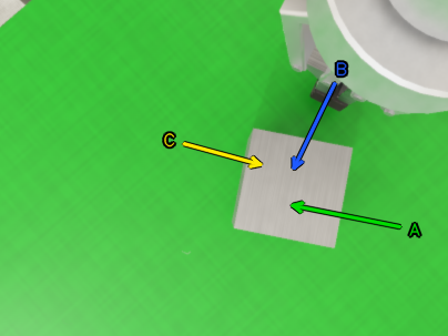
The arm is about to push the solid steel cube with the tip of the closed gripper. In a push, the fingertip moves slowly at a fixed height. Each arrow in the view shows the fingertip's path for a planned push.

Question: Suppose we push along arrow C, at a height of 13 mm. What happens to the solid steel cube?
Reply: It slides, and turns clockwise by about 15° (seen from above).
